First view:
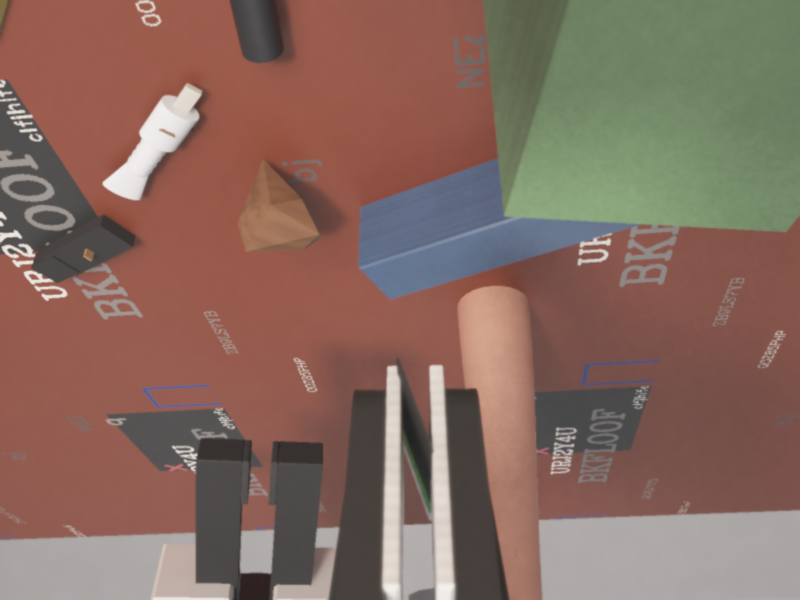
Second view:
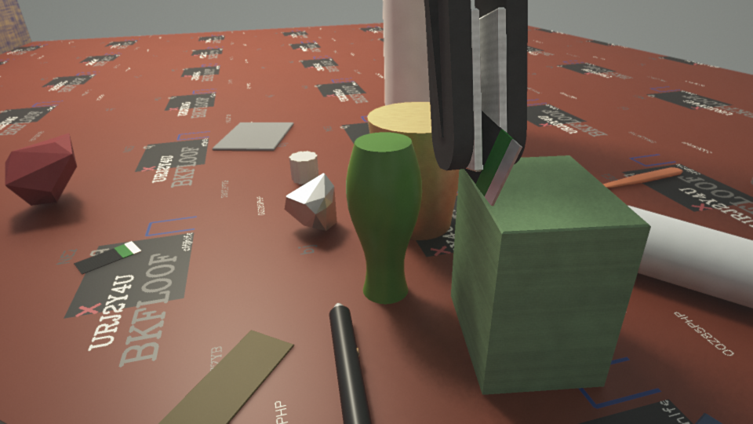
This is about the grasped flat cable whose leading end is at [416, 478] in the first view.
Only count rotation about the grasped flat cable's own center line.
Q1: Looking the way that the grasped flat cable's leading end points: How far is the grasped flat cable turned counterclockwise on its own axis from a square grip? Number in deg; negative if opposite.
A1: 18
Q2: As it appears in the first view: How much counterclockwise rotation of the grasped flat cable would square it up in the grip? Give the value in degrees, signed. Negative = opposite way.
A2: -18
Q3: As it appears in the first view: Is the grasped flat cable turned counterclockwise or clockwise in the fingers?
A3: Counterclockwise
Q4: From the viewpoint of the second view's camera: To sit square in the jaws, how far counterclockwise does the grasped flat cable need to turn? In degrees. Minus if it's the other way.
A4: 18
